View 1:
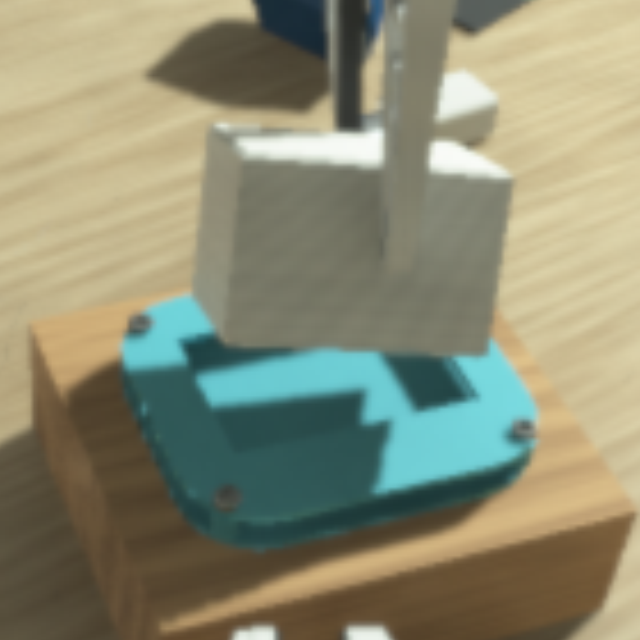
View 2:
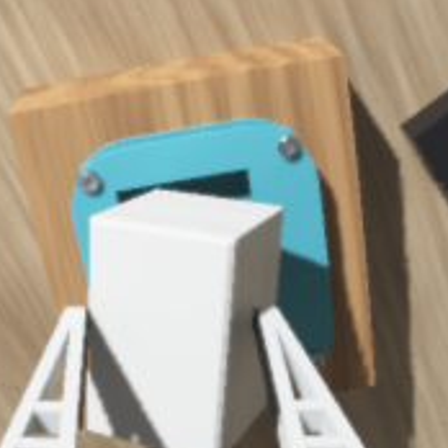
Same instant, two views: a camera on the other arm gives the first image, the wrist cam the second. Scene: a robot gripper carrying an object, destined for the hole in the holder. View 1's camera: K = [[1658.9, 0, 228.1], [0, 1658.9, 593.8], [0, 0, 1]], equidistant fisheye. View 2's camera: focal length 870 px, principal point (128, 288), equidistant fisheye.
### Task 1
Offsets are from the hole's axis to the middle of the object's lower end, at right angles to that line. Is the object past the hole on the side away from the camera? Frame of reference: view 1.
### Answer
No
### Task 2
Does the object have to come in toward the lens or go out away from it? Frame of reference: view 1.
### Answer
out
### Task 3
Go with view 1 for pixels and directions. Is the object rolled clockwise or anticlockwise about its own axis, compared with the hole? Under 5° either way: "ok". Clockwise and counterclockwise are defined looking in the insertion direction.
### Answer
Clockwise
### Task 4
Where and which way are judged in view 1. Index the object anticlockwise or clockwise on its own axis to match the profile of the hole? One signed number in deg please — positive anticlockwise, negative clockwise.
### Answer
11
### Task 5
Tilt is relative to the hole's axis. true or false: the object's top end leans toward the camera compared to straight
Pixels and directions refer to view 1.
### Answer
false
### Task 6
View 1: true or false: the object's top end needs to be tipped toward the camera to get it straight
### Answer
true
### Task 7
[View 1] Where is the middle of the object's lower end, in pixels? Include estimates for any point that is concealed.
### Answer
(335, 328)
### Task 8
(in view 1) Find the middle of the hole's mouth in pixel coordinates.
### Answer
(327, 368)
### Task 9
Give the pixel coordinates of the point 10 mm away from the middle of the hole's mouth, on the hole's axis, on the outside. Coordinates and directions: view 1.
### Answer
(333, 323)
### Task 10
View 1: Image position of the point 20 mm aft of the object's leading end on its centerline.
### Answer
(350, 209)
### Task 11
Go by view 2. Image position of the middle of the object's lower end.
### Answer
(214, 297)
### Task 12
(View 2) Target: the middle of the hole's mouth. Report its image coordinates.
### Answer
(198, 273)
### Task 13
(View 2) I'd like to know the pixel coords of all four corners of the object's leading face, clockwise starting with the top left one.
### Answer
(162, 193), (280, 210), (263, 399), (154, 374)
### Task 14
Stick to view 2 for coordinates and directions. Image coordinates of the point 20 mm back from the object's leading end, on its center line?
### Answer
(176, 326)
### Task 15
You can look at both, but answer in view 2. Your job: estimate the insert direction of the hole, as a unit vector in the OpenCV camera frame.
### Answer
[0.02, -0.43, 0.90]
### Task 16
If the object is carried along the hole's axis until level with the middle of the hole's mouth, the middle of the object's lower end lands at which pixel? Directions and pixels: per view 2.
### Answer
(210, 275)
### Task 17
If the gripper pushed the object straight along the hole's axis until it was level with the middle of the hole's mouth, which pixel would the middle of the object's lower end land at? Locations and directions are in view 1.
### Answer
(328, 379)
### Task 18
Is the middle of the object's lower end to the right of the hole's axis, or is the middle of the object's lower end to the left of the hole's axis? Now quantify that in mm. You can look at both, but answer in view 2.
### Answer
2.7 mm right
